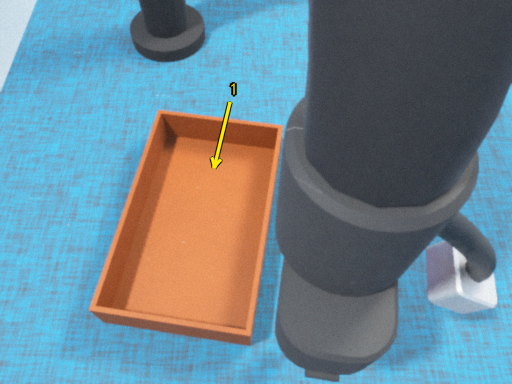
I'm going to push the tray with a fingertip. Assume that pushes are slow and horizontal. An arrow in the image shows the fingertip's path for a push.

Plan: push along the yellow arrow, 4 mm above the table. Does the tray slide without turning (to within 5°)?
Yes
